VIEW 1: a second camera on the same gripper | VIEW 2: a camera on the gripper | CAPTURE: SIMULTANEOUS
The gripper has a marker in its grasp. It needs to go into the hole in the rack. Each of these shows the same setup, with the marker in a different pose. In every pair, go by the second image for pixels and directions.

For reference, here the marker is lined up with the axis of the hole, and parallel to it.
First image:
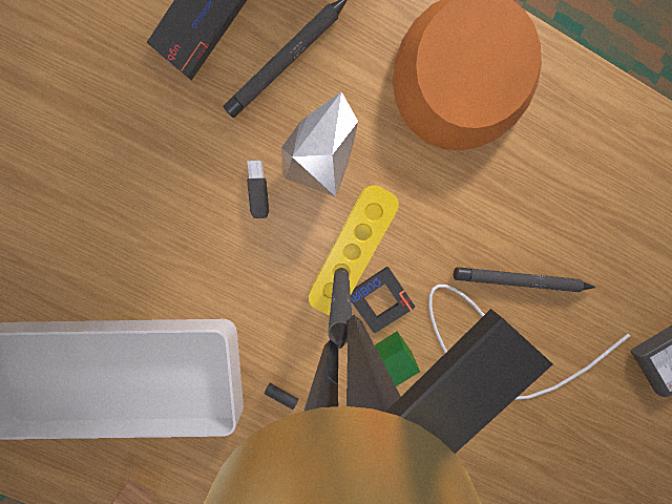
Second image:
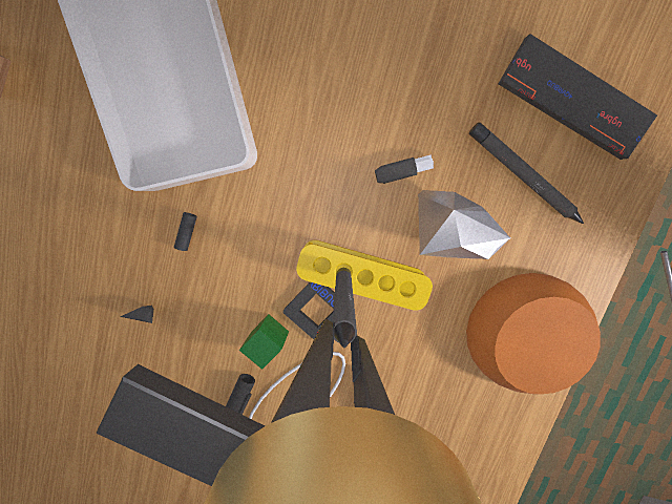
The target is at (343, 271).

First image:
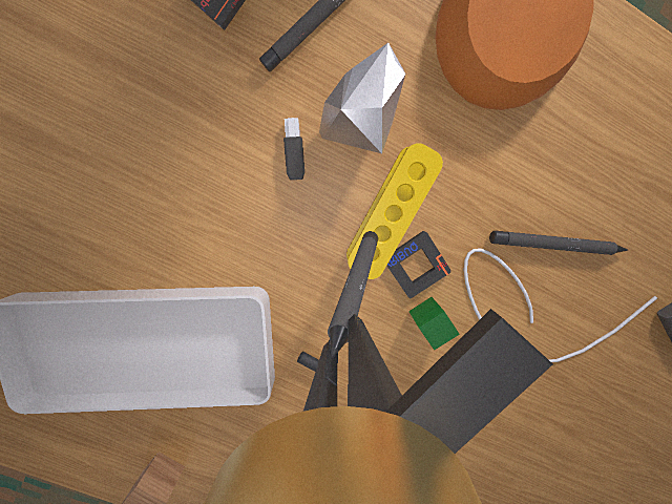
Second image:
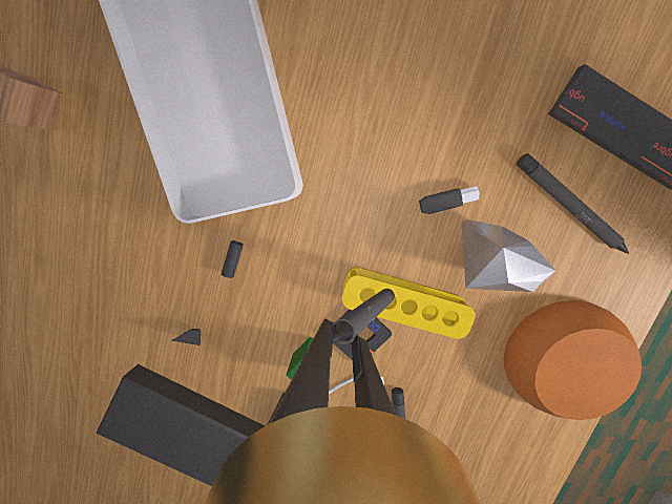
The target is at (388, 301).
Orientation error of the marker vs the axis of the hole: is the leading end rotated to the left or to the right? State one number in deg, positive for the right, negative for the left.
13
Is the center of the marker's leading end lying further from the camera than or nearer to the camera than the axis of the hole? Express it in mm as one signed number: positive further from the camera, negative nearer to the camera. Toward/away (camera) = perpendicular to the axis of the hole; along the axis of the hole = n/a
-12

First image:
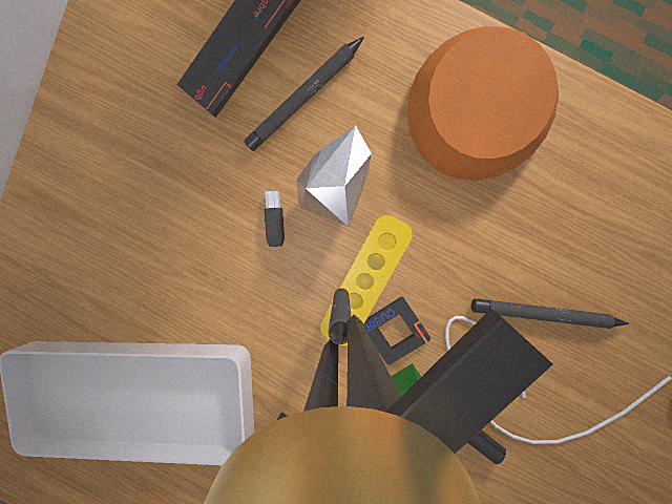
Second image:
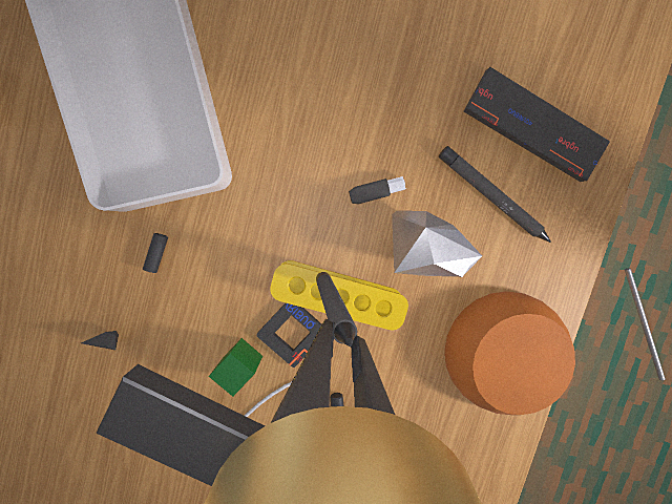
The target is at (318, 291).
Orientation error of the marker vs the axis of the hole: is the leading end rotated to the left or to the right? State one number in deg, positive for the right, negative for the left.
-6
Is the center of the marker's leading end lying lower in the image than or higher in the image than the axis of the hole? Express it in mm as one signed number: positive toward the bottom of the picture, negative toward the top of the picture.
-12

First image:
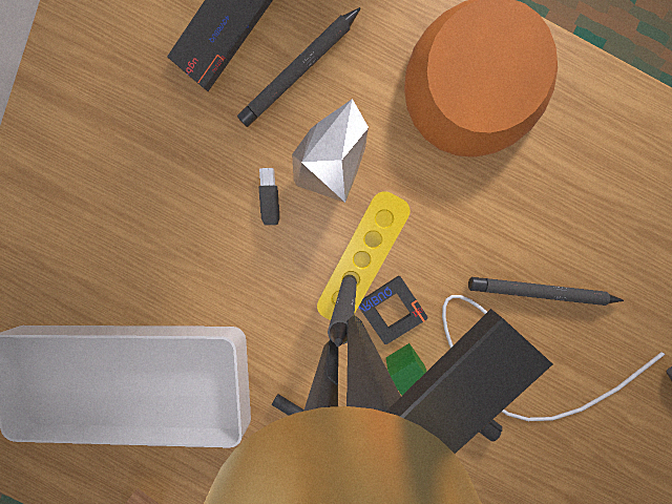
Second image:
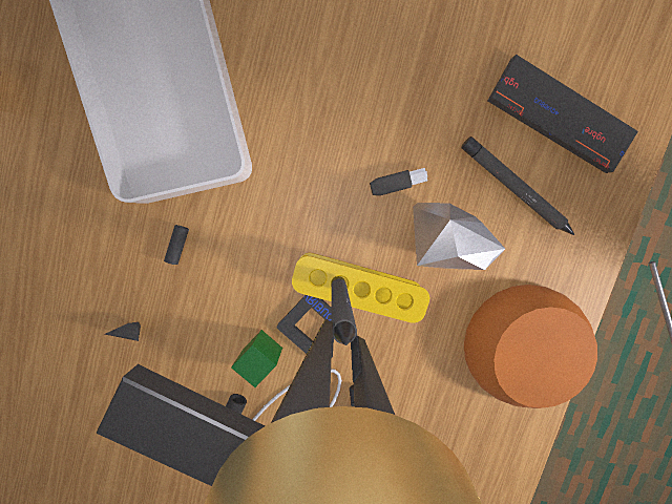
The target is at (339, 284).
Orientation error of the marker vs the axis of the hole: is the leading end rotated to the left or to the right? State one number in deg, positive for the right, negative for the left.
0
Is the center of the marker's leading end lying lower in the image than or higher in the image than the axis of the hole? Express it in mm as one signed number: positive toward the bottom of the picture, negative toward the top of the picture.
-1

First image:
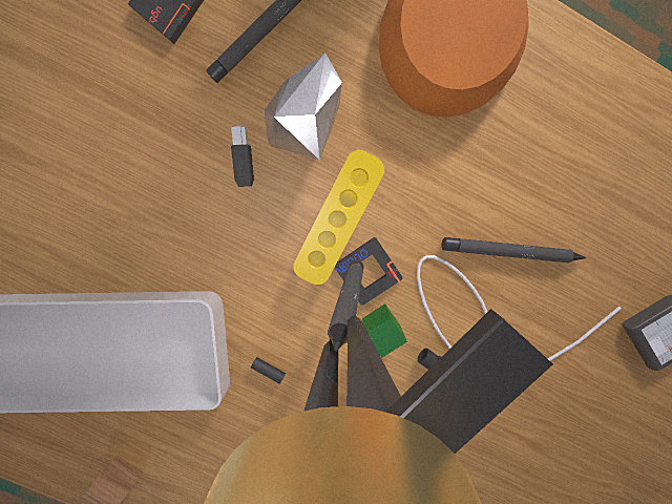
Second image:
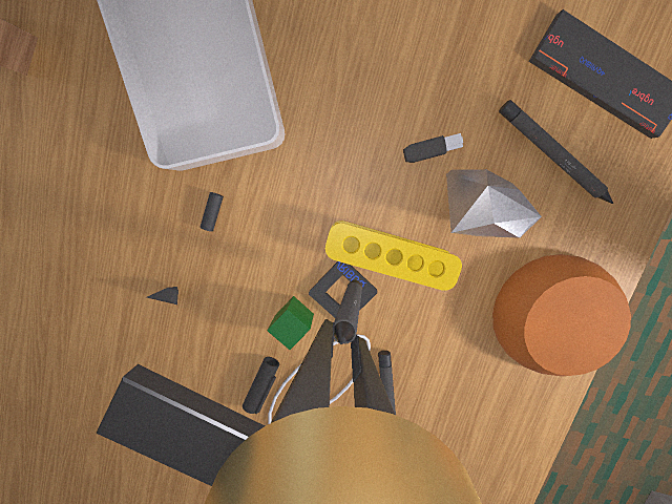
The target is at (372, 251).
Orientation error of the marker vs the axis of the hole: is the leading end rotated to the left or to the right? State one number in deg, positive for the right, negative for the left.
5
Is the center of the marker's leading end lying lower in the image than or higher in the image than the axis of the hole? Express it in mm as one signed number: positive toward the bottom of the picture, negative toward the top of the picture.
29

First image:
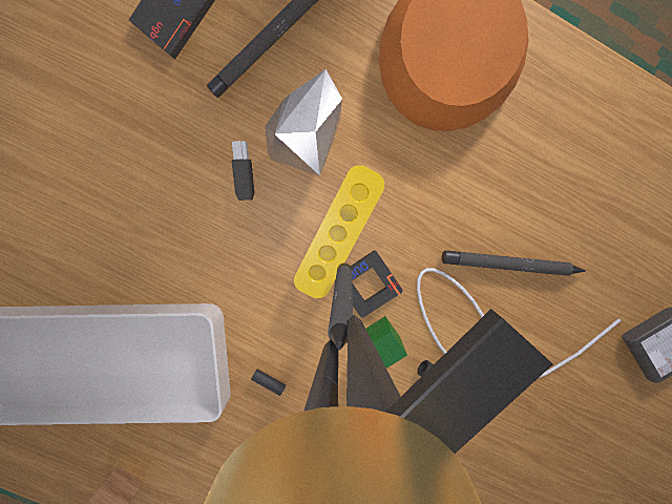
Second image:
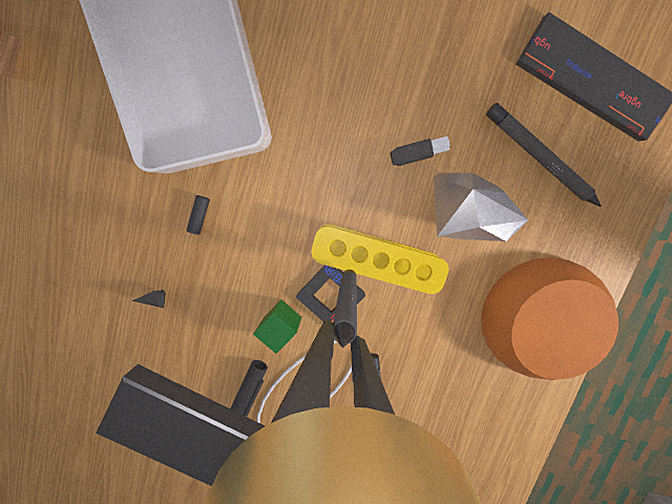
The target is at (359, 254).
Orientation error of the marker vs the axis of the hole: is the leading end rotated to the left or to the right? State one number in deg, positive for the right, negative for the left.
2
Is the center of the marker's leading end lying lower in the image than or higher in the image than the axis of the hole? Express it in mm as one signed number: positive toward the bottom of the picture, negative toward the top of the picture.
17
